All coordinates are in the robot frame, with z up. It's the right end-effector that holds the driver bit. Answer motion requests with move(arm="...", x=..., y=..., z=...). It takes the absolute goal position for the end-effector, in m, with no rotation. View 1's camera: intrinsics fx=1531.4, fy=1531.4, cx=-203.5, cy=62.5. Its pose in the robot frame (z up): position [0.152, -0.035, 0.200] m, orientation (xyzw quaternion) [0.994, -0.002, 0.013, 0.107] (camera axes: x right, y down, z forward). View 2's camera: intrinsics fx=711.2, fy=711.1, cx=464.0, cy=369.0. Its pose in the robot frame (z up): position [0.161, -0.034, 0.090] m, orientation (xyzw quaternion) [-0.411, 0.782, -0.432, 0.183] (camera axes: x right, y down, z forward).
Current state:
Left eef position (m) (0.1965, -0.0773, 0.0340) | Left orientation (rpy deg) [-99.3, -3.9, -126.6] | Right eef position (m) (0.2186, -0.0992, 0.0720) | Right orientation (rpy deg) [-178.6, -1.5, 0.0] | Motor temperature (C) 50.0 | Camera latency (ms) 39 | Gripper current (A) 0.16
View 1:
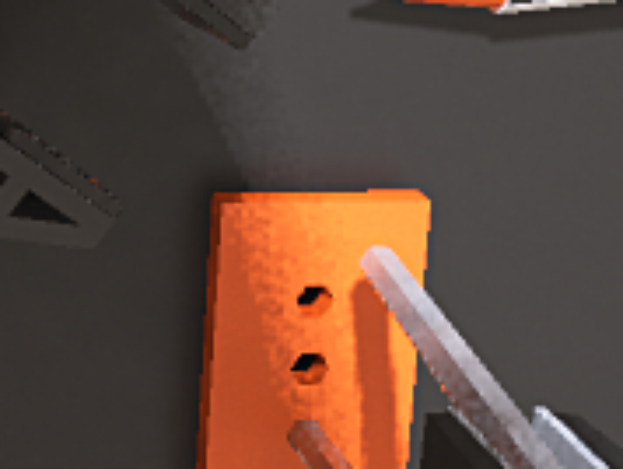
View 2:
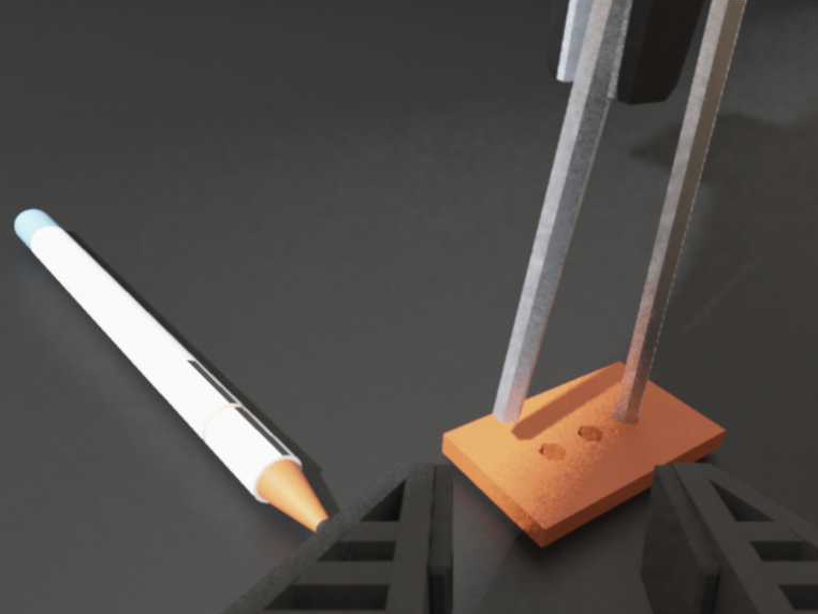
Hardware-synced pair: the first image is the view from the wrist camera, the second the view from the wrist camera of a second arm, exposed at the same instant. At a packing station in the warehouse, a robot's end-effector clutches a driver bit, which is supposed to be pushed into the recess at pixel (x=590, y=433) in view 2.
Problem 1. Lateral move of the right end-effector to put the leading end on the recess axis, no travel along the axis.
move(arm="right", x=0.2143, y=-0.1177, z=0.0720)
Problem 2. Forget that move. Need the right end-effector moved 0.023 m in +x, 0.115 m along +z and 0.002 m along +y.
move(arm="right", x=0.2416, y=-0.0972, z=0.1870)
